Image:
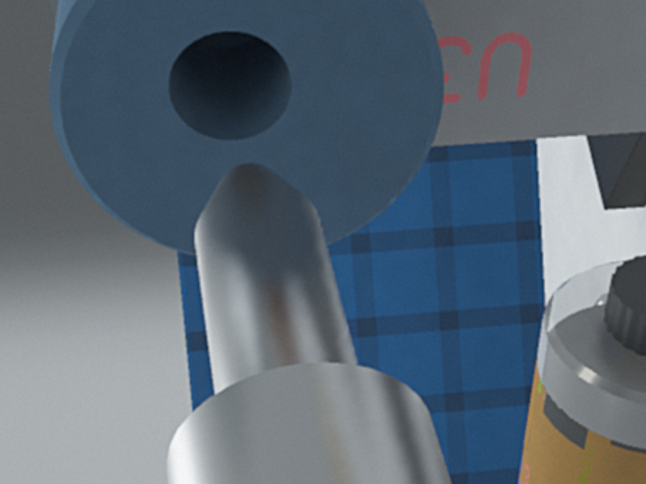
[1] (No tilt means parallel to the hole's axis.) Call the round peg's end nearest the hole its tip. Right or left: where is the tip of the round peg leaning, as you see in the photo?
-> left

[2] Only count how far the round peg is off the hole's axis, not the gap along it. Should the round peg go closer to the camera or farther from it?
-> Closer

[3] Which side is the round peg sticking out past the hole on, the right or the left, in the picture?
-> right
